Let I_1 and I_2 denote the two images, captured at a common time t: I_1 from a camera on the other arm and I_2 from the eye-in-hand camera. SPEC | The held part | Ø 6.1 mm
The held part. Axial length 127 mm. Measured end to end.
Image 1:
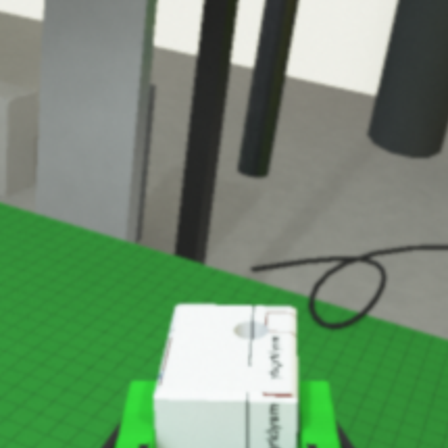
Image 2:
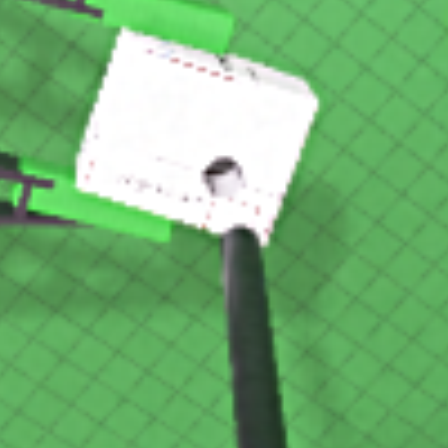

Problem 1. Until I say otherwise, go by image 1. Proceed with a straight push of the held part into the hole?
No. Swing the held part's tail end 9.0° to the left, pivoting on its tip. Then push it straight in.
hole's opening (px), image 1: (250, 330)
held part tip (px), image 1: (252, 171)
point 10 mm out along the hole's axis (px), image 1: (250, 287)
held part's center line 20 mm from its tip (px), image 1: (270, 68)
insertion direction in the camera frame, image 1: [0.00, 0.92, 0.40]
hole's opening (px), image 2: (224, 178)
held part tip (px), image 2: (240, 241)
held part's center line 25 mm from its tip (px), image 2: (248, 323)
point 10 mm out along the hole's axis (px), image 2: (229, 194)
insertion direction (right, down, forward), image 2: [-0.13, -0.28, 0.95]
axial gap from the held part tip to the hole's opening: 3.5 cm
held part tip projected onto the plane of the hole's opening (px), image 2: (220, 179)
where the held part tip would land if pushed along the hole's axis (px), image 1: (252, 331)
